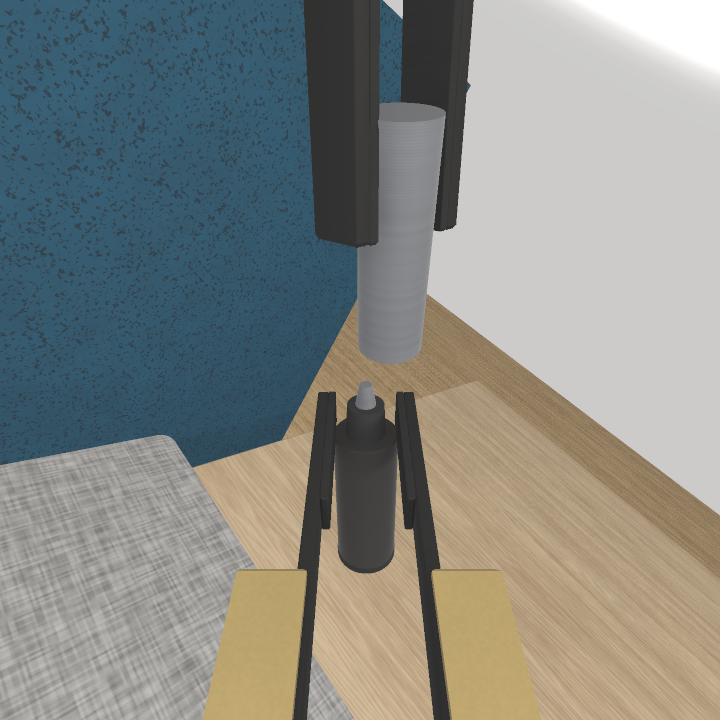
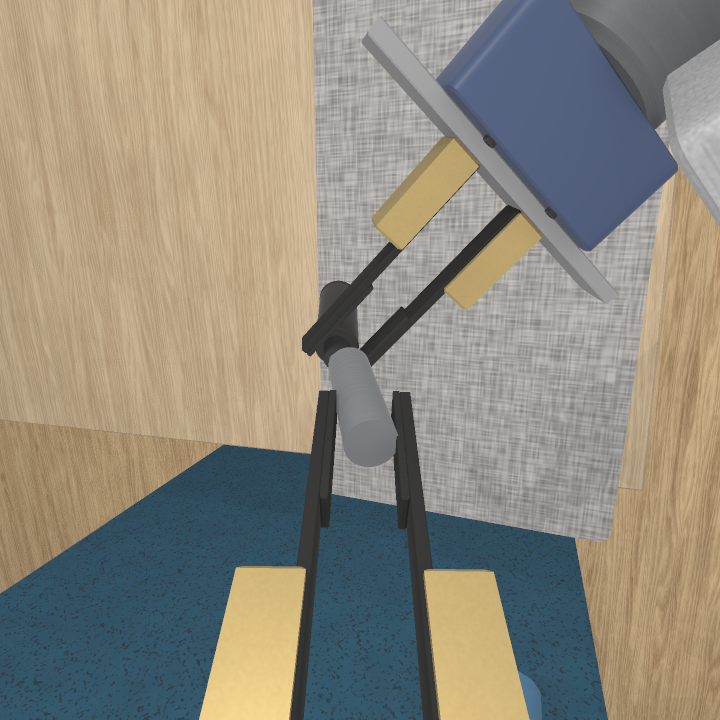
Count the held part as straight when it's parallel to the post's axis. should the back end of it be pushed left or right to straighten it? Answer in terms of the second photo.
left
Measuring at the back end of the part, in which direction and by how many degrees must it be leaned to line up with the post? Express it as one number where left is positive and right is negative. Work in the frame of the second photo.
+7°
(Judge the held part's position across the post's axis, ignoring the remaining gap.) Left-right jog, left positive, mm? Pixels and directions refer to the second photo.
4.7 mm
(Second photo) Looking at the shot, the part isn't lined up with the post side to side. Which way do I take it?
Left
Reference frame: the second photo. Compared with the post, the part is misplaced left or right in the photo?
Right
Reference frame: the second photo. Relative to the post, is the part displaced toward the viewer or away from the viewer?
Toward the viewer
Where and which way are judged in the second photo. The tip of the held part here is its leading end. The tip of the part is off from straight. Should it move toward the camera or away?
toward
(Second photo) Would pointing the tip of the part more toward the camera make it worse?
No
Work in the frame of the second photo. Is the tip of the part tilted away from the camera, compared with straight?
Yes
